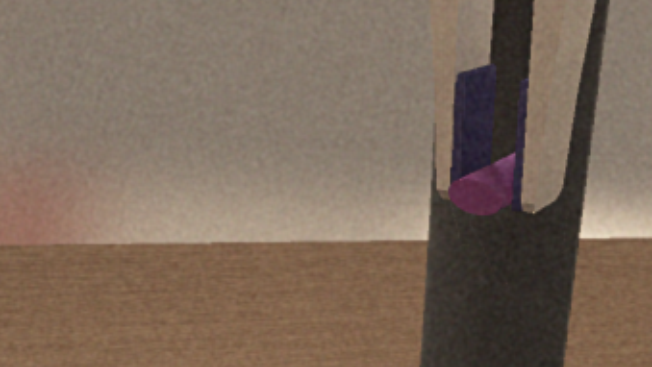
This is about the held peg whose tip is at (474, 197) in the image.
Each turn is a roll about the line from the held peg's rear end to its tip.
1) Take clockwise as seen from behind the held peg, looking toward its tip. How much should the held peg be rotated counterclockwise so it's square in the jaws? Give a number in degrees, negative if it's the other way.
-7
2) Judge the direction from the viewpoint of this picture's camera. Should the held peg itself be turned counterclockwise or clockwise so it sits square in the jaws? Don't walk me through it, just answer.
Counterclockwise
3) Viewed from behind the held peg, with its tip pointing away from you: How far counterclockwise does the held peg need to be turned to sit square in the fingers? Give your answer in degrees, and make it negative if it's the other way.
-7
